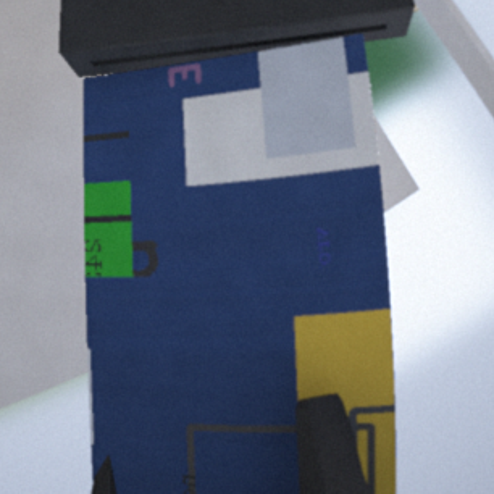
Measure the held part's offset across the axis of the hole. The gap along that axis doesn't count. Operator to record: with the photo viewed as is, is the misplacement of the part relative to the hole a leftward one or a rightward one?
Leftward

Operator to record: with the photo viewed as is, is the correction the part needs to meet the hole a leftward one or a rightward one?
Rightward

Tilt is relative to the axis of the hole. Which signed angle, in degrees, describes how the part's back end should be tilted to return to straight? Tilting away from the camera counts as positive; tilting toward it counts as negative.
-7°

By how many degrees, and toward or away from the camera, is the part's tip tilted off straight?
7 degrees, toward the camera.
